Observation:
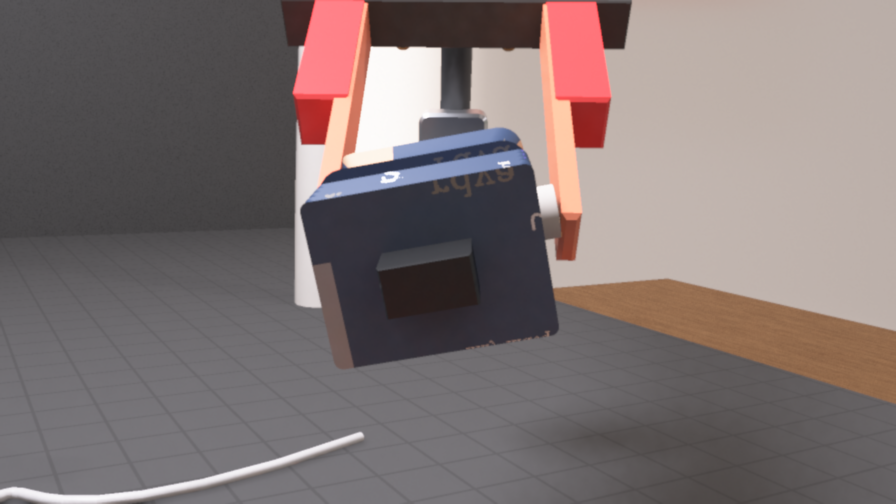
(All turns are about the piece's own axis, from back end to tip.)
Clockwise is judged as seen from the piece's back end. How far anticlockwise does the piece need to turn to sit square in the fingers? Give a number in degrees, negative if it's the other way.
+11

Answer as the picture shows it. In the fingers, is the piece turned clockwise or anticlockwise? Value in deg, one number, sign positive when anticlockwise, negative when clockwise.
+11

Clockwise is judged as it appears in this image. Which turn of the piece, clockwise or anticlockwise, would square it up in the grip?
clockwise

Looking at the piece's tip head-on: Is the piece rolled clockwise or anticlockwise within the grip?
anticlockwise
